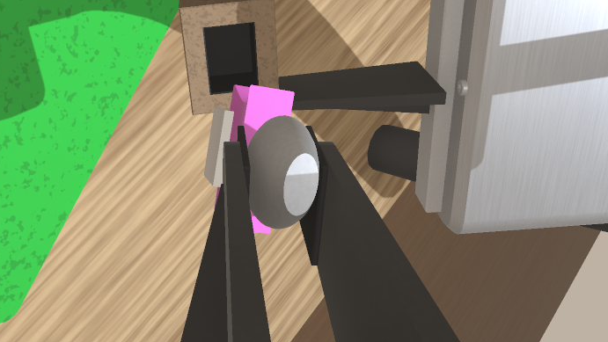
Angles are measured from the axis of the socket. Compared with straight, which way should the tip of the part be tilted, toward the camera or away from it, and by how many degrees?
Toward the camera, 18.2°

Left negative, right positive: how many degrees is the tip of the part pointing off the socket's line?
-9.5°

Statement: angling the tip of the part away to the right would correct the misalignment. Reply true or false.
true

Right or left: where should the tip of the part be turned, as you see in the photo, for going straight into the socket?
right

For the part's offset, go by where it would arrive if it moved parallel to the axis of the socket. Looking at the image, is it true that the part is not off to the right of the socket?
Yes

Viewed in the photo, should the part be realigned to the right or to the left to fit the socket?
Right

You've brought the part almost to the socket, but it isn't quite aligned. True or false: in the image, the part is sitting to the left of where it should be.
True

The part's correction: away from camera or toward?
Toward the camera.

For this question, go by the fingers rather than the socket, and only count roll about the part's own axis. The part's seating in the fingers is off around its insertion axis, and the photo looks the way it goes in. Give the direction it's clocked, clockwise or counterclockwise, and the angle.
clockwise, 8.9°

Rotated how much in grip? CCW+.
-8.9°

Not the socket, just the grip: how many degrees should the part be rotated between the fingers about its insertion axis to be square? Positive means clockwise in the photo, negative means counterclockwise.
-8.9°

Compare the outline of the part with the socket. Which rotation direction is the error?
Clockwise

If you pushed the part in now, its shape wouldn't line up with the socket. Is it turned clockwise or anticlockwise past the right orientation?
It's turned clockwise past it.
